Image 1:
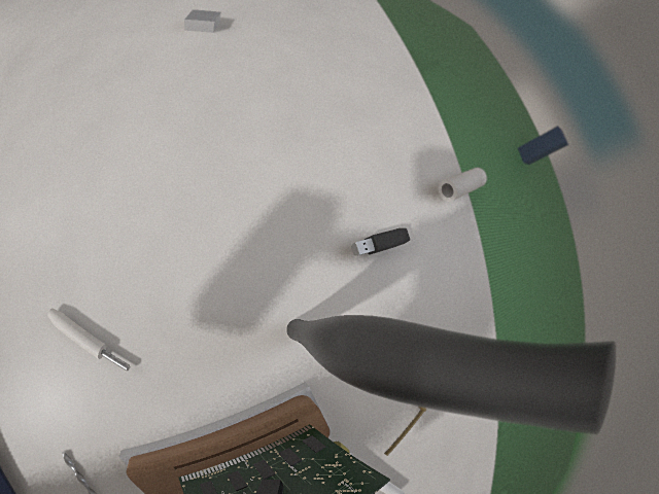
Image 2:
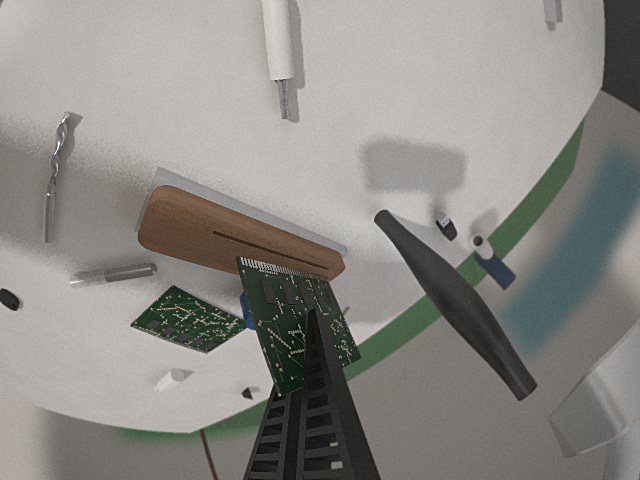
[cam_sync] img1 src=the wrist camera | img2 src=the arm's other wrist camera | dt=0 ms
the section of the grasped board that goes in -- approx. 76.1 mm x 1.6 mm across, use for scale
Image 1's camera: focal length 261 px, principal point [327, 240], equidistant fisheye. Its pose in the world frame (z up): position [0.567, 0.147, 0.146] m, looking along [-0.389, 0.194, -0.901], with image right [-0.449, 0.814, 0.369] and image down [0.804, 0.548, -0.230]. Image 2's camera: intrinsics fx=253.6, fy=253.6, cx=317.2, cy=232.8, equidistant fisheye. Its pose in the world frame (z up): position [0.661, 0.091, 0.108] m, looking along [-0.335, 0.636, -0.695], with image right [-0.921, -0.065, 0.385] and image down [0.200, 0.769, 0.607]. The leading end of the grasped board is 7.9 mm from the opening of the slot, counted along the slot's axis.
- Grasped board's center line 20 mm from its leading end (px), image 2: [303, 303]
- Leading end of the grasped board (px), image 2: [290, 269]

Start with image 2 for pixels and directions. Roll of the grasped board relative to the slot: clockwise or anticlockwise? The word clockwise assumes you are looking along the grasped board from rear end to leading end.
Clockwise

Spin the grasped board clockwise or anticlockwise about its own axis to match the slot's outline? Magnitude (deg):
Anticlockwise, 10°

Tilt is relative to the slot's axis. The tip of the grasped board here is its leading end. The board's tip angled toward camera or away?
toward

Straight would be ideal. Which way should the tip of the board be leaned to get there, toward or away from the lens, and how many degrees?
Away from the lens, 11°
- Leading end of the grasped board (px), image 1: [247, 454]

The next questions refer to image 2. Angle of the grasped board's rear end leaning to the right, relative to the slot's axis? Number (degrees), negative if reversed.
5

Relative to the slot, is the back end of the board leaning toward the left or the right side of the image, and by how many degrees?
Toward the right side, 5 degrees
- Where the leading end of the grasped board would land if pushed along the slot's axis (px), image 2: [287, 257]
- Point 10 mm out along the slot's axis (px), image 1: [237, 460]
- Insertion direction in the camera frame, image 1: [-0.43, 0.06, 0.90]

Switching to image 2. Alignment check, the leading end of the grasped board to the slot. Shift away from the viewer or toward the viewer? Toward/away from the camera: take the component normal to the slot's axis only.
Toward

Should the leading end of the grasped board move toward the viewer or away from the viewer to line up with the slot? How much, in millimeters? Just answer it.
Toward, 4 mm
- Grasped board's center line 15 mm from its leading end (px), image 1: [260, 472]
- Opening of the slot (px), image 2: [279, 254]
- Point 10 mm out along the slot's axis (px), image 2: [282, 269]
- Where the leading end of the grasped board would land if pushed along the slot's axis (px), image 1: [244, 445]
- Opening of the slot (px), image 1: [234, 448]
